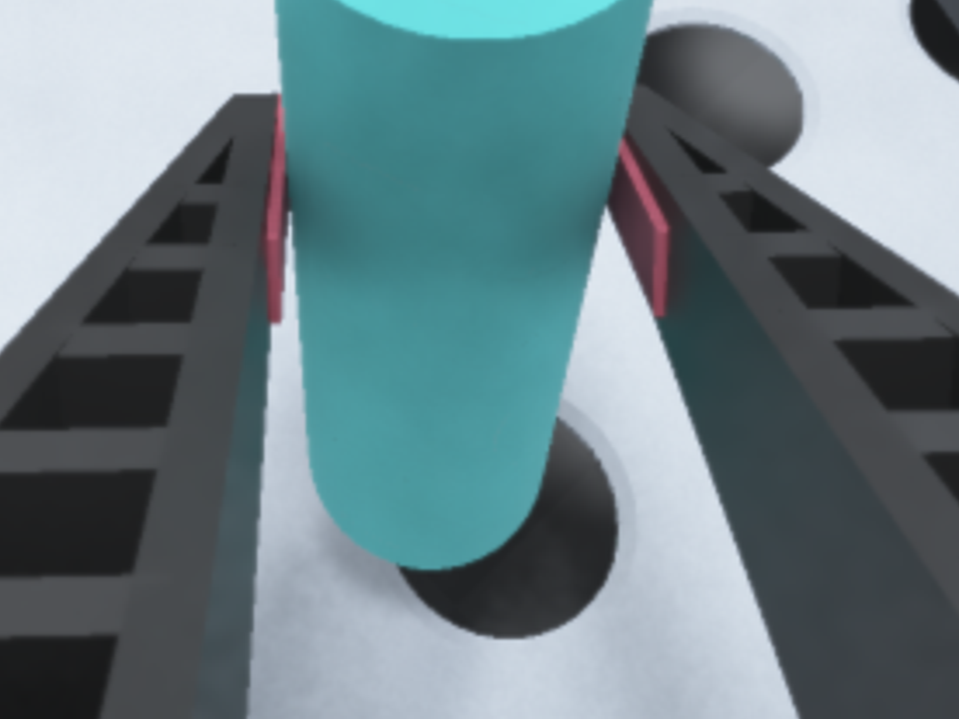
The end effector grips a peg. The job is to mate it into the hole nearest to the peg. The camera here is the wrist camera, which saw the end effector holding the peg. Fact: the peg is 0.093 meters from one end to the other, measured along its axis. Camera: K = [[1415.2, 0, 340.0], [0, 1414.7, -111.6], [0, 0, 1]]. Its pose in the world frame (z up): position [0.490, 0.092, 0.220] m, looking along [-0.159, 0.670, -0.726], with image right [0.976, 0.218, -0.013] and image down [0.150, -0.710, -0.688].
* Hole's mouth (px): (501,508)
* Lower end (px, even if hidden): (425,452)
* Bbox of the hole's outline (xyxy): [384, 394, 620, 635]
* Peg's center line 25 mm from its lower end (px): (432,349)
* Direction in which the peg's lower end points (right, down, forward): [0.01, 0.69, 0.73]
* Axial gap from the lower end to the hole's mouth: 18.7 mm
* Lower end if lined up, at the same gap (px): (513,445)
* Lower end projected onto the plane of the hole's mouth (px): (420,514)
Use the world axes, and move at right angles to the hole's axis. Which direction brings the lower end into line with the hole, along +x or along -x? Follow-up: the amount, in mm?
9.4 mm +x
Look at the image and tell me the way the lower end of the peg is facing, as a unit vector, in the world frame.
[0.00, 0.00, -1.00]
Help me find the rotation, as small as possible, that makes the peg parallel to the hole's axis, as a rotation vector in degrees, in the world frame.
[0, 0, 0]
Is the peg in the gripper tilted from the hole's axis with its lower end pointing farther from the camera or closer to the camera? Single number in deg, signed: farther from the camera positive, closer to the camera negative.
0
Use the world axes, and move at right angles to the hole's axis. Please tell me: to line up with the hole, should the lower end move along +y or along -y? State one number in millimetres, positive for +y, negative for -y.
2.8
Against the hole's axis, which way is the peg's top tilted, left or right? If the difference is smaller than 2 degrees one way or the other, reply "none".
none
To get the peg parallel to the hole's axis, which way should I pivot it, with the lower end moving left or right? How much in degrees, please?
0 degrees
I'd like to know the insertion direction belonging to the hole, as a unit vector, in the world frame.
[0.00, 0.00, -1.00]
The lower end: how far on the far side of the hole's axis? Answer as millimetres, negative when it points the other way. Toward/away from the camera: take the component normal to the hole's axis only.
-2.6
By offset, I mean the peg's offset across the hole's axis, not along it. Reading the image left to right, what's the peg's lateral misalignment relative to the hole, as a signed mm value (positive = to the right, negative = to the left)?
-9.4 mm
